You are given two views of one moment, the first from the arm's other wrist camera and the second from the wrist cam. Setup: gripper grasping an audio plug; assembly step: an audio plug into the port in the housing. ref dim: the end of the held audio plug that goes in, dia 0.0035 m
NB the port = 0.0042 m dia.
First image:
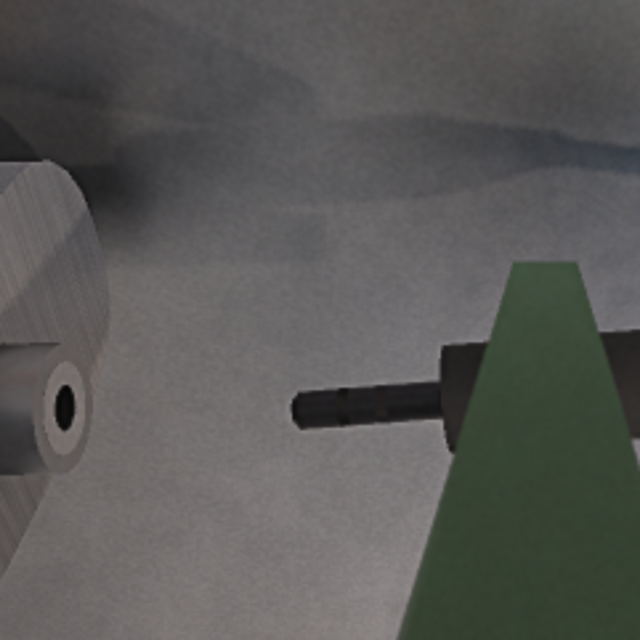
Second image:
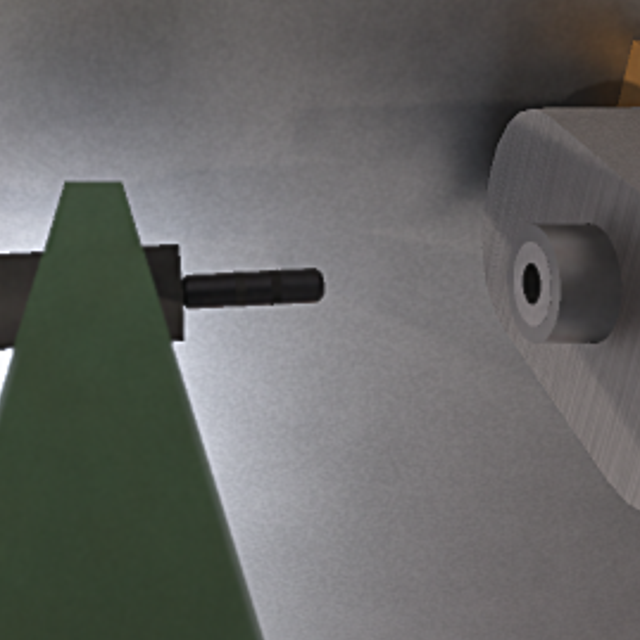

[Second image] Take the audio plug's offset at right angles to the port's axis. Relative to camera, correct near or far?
Far

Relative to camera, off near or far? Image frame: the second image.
Near

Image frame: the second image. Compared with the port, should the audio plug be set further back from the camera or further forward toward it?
Further back

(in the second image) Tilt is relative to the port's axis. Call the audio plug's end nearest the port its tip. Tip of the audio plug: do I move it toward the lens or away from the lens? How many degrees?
Away from the lens, 3.0°

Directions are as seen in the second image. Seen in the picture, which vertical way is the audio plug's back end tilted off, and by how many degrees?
Down, 2.4°

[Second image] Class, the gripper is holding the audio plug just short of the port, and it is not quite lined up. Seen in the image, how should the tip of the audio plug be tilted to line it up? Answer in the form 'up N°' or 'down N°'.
down 2.4°
